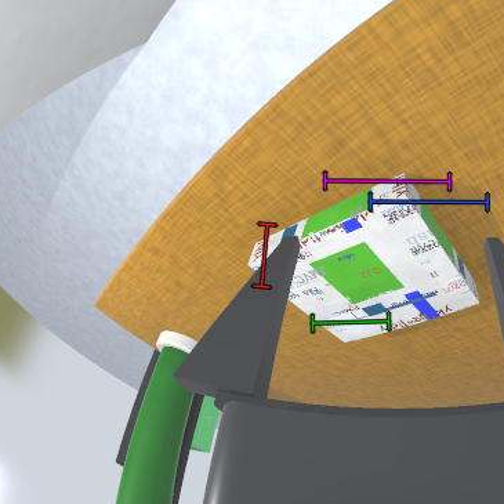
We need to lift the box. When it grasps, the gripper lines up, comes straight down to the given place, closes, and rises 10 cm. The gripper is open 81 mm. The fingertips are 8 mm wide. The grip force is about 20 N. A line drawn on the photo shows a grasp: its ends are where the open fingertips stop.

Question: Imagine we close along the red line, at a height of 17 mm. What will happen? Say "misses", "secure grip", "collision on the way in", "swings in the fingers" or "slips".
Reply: slips
